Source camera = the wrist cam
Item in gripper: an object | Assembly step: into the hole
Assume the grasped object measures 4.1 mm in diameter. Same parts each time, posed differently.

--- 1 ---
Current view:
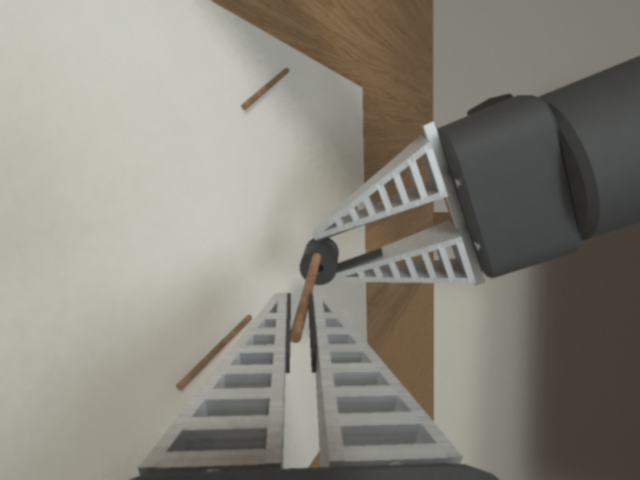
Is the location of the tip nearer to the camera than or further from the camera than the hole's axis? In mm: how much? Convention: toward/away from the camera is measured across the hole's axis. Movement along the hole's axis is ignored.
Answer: 10 mm nearer

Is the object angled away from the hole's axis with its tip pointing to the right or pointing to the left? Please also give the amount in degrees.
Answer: 0 degrees
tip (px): (316, 257)

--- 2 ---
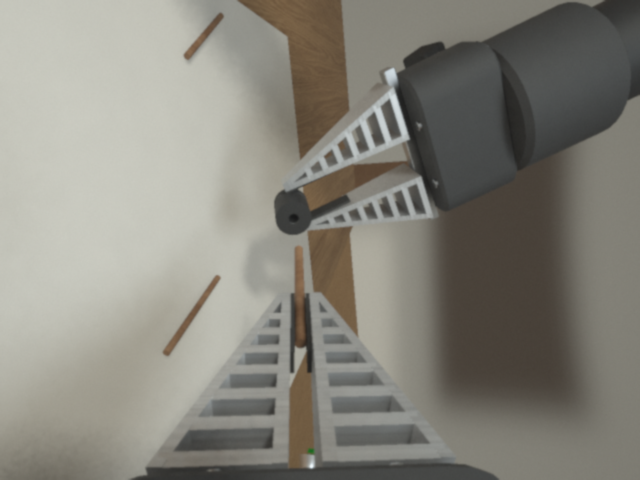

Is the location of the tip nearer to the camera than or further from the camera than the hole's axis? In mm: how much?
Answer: 5 mm further

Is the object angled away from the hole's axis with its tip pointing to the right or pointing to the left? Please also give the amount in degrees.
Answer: 5 degrees right
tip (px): (298, 249)

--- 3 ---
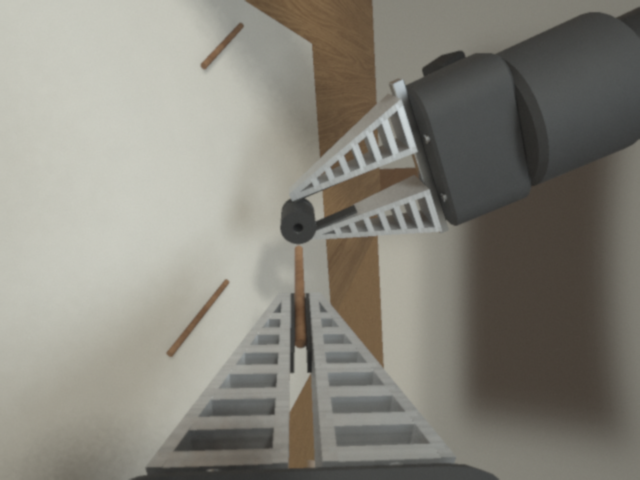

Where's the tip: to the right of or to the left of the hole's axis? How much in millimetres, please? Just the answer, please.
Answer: 0 mm

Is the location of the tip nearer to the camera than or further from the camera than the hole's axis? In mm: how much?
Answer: 0 mm

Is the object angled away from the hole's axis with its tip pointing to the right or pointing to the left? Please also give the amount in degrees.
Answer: 0 degrees
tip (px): (298, 249)

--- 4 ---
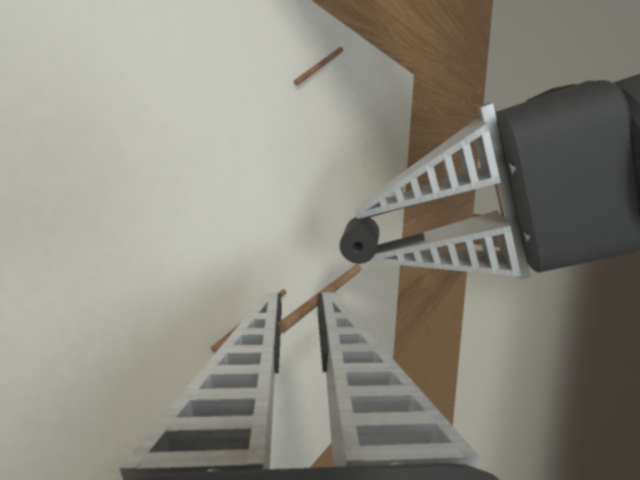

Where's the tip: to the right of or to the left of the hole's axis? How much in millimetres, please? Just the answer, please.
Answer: 3 mm right

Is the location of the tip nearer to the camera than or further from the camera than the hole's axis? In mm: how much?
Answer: 3 mm further

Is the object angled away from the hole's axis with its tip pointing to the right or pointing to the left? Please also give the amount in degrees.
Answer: 17 degrees right
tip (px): (357, 268)

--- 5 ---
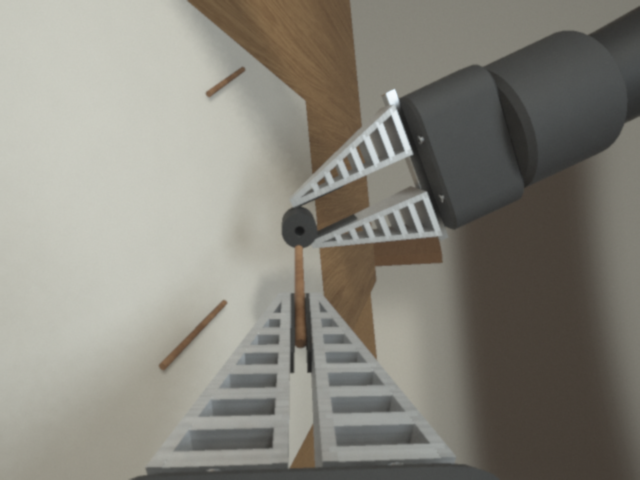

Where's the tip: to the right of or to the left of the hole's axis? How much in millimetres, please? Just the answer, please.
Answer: 1 mm left

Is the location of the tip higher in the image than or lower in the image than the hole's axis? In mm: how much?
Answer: 3 mm lower

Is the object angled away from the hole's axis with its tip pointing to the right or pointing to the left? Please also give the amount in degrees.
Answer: 1 degree right
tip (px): (298, 249)

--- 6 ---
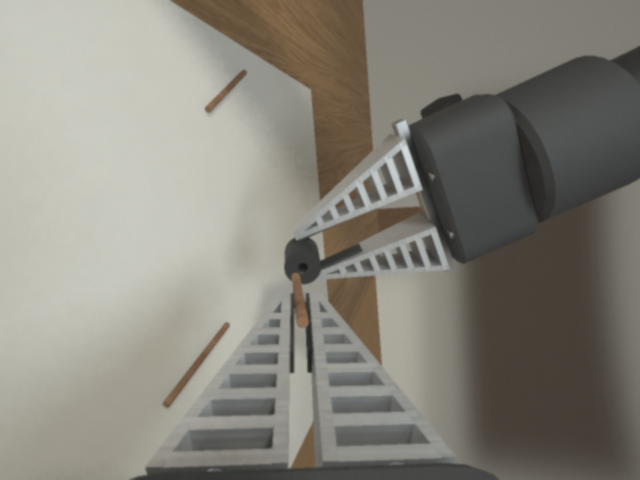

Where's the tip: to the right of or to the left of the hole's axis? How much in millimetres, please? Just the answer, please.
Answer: 4 mm left

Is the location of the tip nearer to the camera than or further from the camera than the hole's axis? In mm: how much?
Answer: 1 mm nearer

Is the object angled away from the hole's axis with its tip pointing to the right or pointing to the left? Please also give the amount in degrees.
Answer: 2 degrees left
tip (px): (295, 276)

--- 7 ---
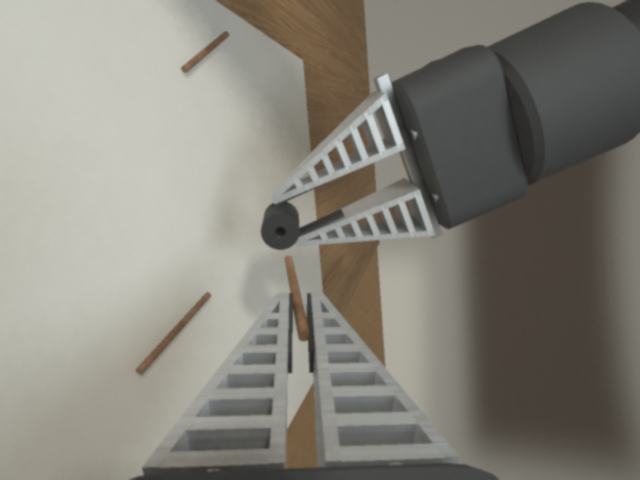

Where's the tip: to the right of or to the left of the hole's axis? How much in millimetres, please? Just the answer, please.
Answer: 5 mm right

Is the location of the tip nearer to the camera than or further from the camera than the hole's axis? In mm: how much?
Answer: 10 mm further

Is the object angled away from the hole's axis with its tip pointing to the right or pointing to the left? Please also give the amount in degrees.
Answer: 5 degrees left
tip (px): (288, 259)

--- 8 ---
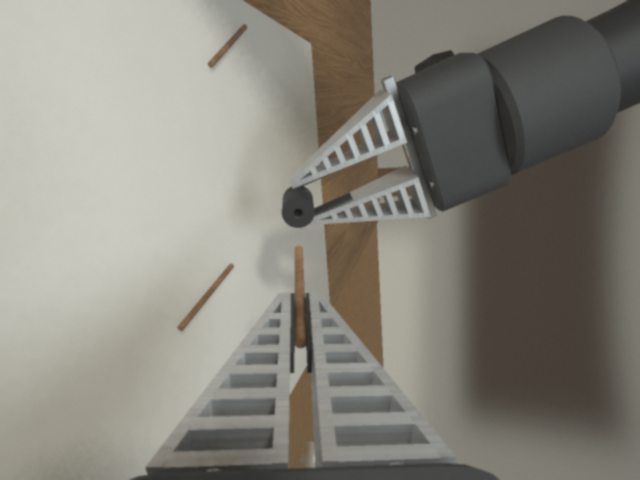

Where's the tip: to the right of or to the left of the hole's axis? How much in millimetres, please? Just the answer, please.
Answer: 0 mm

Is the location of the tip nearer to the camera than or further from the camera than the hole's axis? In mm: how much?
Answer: 0 mm

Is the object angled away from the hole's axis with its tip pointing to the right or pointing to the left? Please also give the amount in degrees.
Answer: 0 degrees
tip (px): (298, 249)
